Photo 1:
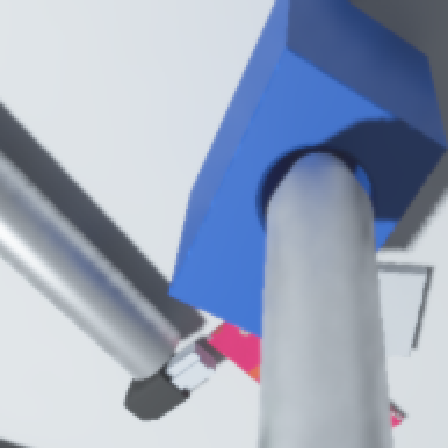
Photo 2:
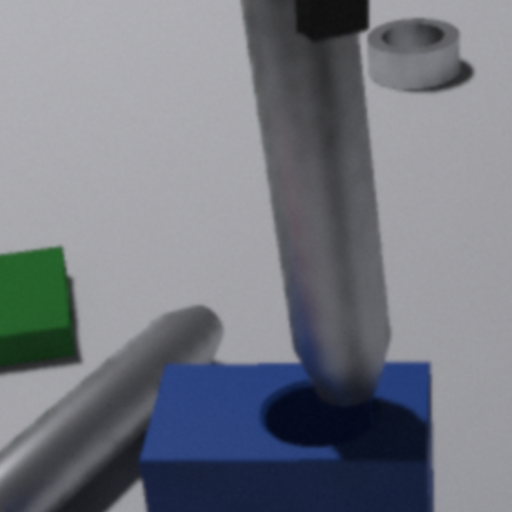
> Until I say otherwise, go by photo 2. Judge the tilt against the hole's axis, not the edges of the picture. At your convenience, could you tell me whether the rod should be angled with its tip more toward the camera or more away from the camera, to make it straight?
Toward

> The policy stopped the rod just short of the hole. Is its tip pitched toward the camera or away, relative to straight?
Its tip is pitched away from the camera.

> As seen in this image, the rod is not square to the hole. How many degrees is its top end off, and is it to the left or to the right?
3.2 degrees, to the left

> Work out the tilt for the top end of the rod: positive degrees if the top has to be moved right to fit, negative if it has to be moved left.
+3.2°

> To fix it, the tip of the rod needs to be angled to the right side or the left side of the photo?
It needs to be angled to the left side.

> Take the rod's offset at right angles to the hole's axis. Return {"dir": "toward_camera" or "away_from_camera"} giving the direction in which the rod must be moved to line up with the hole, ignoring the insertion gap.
{"dir": "toward_camera"}

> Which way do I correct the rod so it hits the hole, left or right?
left

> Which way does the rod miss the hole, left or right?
right

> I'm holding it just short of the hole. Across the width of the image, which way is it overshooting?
To the right.
